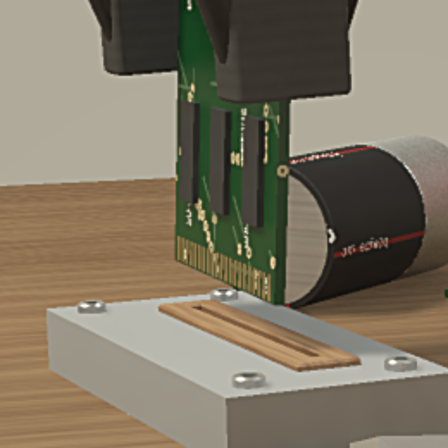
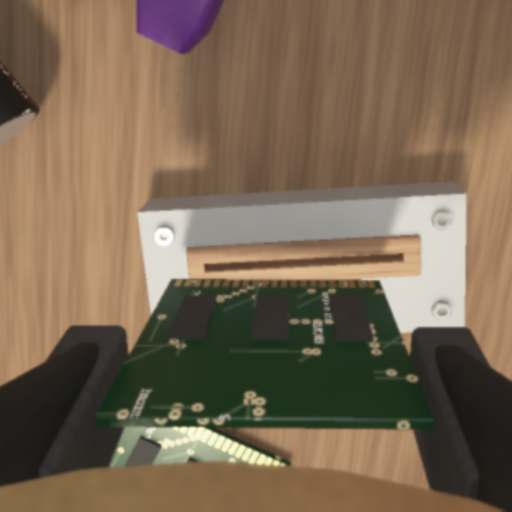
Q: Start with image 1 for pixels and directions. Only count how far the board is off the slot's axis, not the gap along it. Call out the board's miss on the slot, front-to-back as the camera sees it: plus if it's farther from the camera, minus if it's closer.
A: +5.3 mm
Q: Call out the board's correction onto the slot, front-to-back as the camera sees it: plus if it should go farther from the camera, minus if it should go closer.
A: -5.3 mm
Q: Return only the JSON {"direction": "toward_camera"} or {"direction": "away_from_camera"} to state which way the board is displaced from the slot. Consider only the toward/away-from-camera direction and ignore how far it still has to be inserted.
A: {"direction": "away_from_camera"}
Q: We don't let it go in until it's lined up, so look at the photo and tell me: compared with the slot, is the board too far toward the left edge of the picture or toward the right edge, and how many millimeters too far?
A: Toward the left edge, 3.6 mm
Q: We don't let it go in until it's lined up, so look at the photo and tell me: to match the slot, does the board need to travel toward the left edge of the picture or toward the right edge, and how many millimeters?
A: Toward the right edge, 3.6 mm
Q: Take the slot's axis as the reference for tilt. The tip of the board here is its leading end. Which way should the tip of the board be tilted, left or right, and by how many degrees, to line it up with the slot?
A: Right, 3 degrees
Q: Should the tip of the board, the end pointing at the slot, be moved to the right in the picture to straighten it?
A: Yes
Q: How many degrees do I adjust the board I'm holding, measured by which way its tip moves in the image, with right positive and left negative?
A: 3°
